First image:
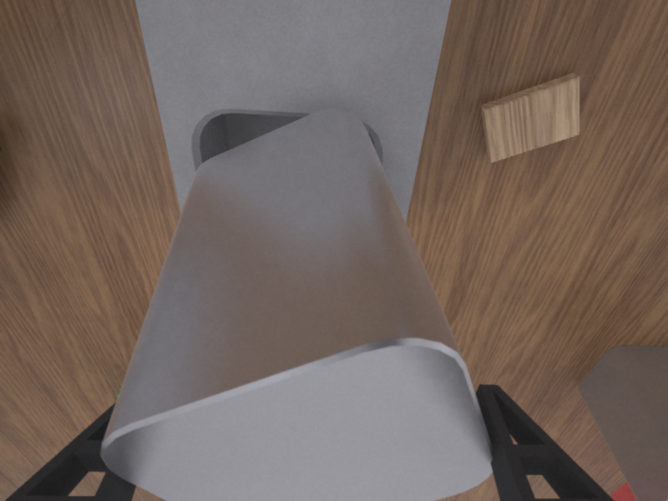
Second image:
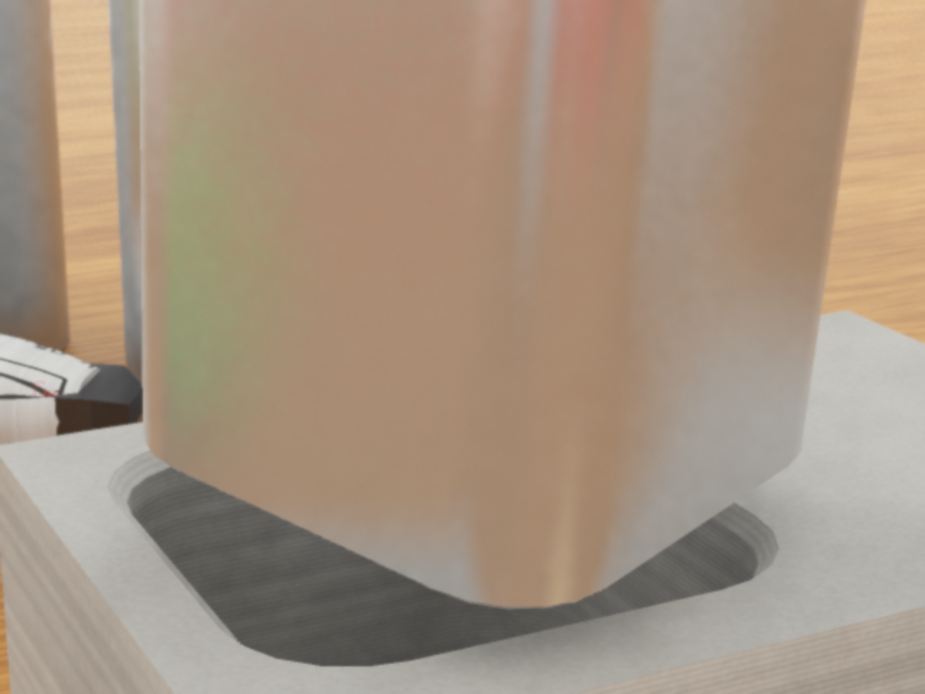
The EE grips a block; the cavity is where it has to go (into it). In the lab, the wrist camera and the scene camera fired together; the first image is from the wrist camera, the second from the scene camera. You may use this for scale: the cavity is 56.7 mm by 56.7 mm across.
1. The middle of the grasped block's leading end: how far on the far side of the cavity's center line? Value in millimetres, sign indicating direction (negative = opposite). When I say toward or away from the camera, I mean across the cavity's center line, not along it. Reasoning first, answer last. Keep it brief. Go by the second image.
The second image: leading end at [477, 437], cavity at [432, 507]
The first image: leading end at [303, 209], cavity at [289, 199]
Let g be the gap along the axis, d the offset away from the second image's camera, and s the offset to the right in the second image
s ≈ 4.7 mm
In the second image it looks 7.4 mm out along the axis: 0.92 g + 0.4 d = 7.4
In the first image it looks 5.1 mm across the axis (right is positive): -0.95 d + 0.31 s = 5.1
Solving: g = 9.7 mm, d = -3.8 mm
=> -3.8
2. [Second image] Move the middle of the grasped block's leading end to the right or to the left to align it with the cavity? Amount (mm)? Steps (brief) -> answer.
Leading end at [477, 437], cavity at [432, 507]
Gap along the axis ≈ 9.7 mm
Pushed straight in, it lands at [476, 522]
Its miss has a component of 44.1 px to the right
Scale that way ≈ 9.36 px/mm
Offset = 44.1 / 9.36 = 4.7 mm
=> left, 4.7 mm
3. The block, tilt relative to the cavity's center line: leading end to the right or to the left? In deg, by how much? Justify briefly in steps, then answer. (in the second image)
Leading end at [477, 437]
30 mm back along its center line: [496, 163]
If it were straight, that would be at [481, 155]
The difference has a component of 14.8 px to the right
At about 10.13 px/mm, that's 14.8 / 10.13 = 1.5 mm
Its tail end leans asin(1.5 / 30) = 3° that way, so its leading end points to the left
=> left, 3 deg
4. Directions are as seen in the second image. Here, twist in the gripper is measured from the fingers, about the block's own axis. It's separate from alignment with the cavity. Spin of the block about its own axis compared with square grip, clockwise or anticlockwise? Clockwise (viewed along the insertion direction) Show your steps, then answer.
Across its leading end, its midline runs from [287, 360] to [697, 526]
Square in the fingers, that would run from [366, 339] to [614, 558]
So it's rolled about 24° anticlockwise
=> anticlockwise
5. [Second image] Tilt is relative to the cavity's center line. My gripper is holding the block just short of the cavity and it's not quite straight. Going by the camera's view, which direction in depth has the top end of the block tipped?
Toward the camera
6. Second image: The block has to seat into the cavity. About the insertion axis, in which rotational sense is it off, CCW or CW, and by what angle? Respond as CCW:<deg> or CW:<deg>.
CCW:25
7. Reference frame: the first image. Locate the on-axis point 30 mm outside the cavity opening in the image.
[280, 254]
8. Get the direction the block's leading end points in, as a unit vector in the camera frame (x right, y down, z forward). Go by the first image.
[-0.11, -0.63, 0.77]
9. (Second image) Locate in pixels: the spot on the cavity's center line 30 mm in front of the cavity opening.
[433, 239]
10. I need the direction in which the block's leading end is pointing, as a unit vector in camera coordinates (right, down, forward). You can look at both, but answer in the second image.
[-0.06, 0.91, 0.40]
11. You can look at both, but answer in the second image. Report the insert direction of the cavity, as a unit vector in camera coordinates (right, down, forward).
[-0.01, 0.95, 0.32]
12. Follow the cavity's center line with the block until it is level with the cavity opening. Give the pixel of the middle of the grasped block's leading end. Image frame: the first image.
[305, 194]
